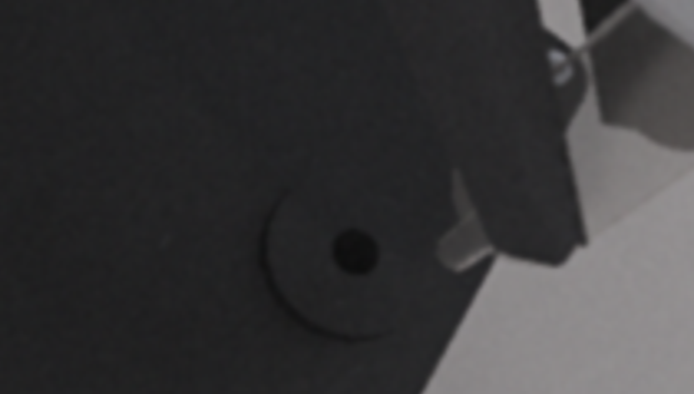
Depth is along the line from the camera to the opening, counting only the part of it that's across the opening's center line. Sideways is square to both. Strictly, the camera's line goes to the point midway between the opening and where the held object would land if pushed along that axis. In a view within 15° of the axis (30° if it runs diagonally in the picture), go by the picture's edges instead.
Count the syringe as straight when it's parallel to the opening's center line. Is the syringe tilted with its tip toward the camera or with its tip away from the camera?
It's tilted 5° with its tip away from the camera.
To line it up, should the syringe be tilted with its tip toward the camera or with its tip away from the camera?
Tilt it 5° with its tip toward the camera.
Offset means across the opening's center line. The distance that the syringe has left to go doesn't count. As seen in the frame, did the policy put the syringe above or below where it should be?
Below
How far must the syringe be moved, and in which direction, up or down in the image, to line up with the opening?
5.6 mm up
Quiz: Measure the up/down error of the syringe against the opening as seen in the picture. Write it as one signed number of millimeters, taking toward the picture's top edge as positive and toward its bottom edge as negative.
-5.6 mm
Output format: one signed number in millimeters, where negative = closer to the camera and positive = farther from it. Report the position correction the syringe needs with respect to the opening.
-2.6
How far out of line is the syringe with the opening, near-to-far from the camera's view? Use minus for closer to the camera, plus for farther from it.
+2.6 mm
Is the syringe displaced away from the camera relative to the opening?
Yes
